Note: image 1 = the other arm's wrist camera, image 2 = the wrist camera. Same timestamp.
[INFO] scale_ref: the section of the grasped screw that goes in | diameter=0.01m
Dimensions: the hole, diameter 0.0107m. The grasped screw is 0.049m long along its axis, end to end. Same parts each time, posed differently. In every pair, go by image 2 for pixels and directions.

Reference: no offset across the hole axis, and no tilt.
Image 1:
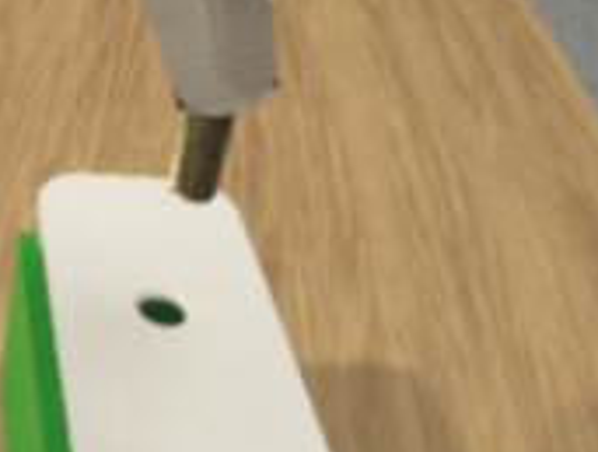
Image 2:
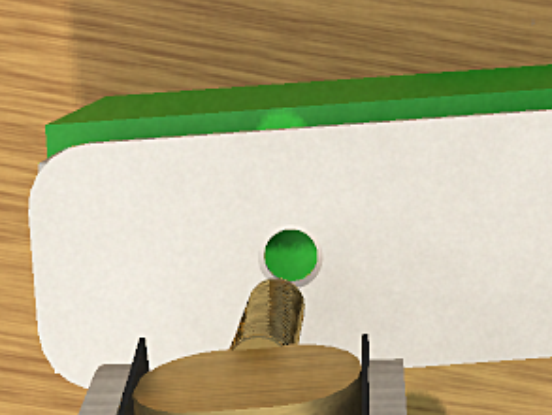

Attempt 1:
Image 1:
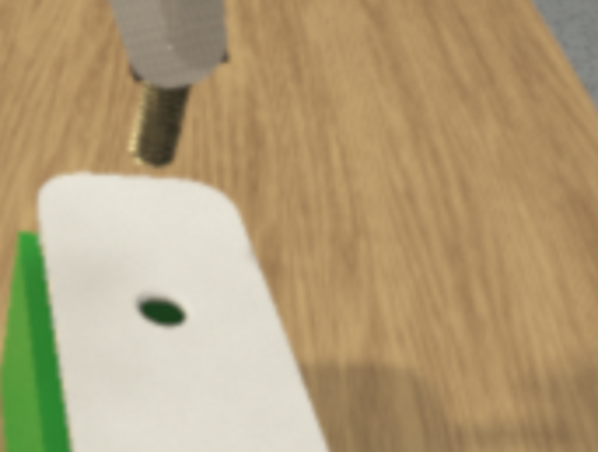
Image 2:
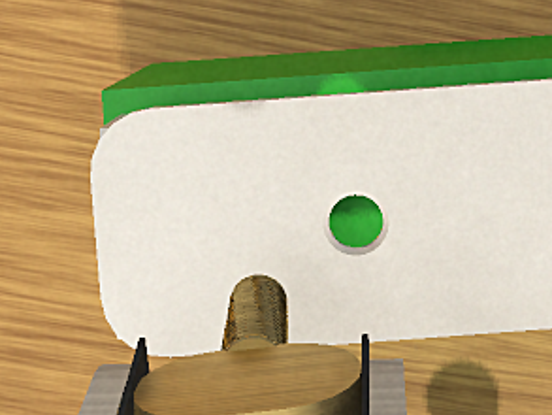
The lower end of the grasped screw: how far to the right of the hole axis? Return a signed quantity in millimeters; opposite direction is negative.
-14.6
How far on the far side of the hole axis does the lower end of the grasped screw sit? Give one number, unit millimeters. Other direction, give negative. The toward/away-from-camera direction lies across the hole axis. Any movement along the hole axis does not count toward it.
9.0

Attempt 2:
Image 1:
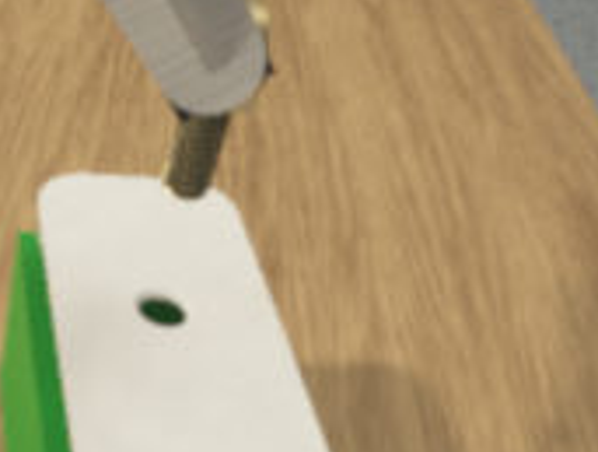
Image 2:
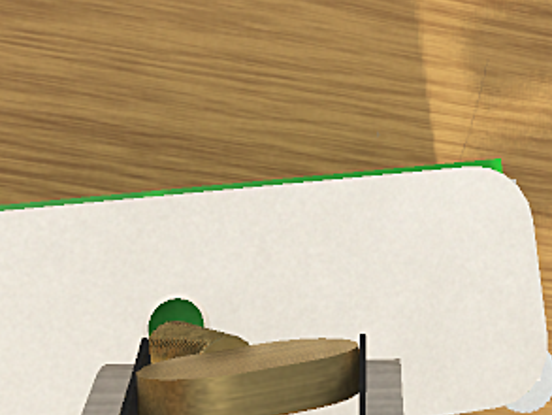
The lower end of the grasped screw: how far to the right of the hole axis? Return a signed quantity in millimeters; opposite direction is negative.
-2.0
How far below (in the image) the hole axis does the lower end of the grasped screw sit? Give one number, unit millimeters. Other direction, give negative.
1.2

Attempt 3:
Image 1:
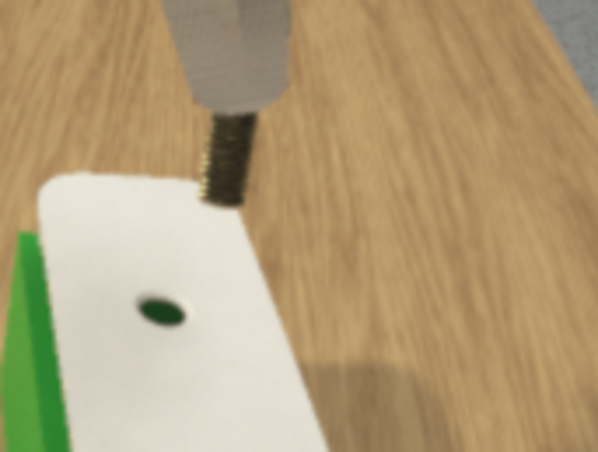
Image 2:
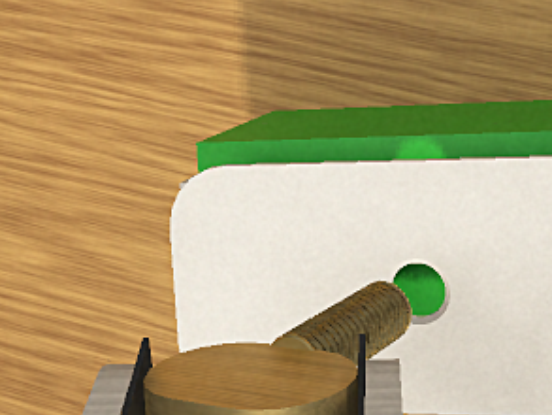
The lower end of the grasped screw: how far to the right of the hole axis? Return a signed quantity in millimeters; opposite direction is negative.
0.7
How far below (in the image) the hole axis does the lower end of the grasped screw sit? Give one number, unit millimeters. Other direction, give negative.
-6.0
